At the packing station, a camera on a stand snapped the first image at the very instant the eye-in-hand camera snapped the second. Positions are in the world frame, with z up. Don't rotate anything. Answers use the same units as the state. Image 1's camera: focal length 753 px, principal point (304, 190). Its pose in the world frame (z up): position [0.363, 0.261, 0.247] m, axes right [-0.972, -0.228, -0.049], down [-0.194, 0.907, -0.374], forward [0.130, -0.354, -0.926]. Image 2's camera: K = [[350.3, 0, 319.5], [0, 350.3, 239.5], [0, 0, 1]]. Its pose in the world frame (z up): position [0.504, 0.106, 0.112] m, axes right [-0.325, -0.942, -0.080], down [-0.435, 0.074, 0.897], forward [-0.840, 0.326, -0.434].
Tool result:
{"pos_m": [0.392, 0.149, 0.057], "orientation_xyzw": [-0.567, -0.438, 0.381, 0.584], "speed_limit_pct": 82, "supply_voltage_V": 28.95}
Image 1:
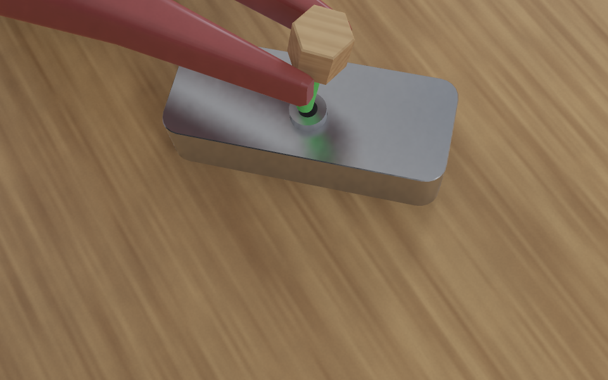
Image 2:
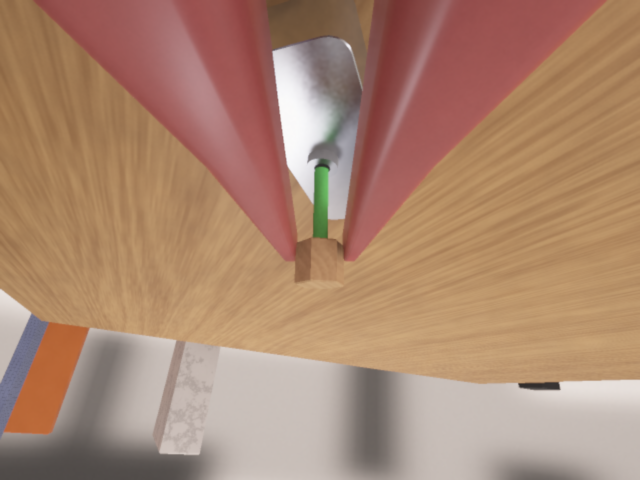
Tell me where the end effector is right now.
[0.392, 0.149, 0.057]
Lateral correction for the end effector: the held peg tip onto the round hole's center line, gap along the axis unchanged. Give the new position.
[0.391, 0.149, 0.057]
